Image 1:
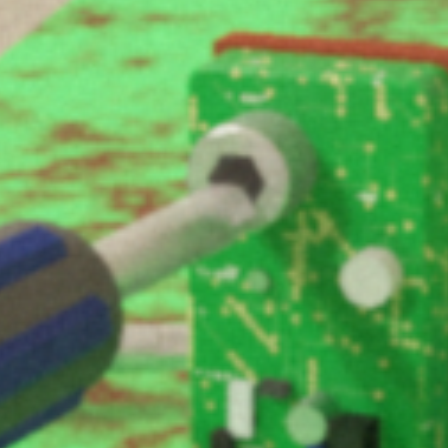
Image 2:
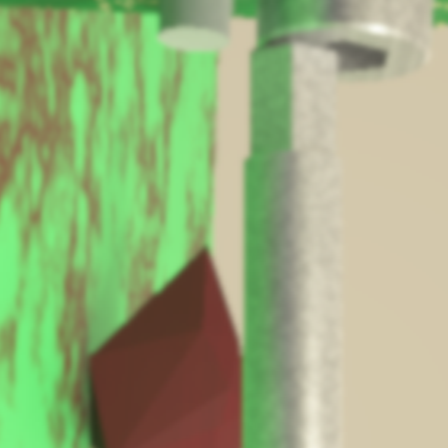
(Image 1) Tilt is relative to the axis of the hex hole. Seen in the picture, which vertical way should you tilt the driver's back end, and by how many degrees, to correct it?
Down, 3°
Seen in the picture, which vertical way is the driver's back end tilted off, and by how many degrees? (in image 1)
Up, 3°
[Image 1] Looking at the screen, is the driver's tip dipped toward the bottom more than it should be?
Yes
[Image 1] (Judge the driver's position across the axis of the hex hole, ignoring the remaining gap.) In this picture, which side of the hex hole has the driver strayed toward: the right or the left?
It has strayed toward the left.
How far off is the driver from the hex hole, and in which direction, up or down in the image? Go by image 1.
5 mm down
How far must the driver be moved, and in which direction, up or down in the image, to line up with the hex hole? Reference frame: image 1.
5 mm up
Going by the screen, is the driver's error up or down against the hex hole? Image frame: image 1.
The error is down on the screen.
